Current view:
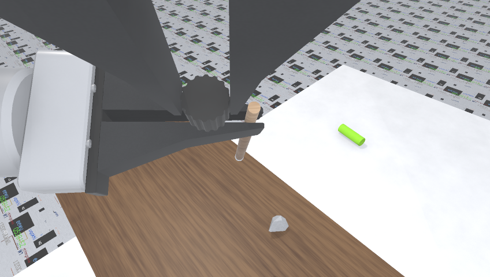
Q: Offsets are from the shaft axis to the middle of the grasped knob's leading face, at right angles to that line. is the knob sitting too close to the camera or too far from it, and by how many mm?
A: too close to the camera, 5.4 mm
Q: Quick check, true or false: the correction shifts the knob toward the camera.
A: False
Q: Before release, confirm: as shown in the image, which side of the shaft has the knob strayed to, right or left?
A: Left
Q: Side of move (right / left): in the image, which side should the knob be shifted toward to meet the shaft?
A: Right
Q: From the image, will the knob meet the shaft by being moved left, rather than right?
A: No
